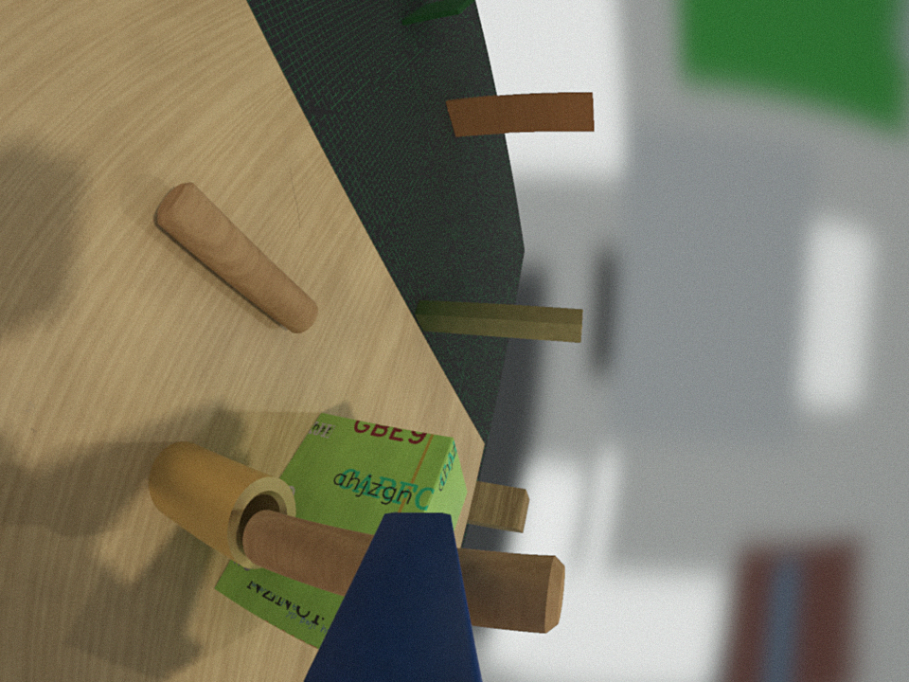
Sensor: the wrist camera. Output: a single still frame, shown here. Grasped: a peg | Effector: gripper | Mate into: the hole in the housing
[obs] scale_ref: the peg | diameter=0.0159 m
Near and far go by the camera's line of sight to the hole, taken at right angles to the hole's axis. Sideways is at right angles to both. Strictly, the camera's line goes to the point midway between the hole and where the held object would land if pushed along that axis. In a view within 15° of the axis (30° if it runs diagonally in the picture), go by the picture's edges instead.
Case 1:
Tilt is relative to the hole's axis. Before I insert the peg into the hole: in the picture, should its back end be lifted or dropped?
Dropped
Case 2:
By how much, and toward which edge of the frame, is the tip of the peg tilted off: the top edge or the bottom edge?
5° toward the bottom edge
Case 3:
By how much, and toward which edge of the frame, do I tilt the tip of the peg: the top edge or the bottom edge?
5° toward the top edge
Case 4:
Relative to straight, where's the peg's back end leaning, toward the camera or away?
It's leaning toward the camera.
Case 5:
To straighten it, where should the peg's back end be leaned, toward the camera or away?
It should be leaned away from the camera.
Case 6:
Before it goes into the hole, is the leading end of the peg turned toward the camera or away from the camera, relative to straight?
away
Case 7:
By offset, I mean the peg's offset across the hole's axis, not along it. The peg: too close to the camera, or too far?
Too close
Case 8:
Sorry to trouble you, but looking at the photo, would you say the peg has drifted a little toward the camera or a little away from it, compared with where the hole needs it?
toward
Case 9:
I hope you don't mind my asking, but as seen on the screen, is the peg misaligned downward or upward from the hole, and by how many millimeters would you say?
Downward, 3.8 mm
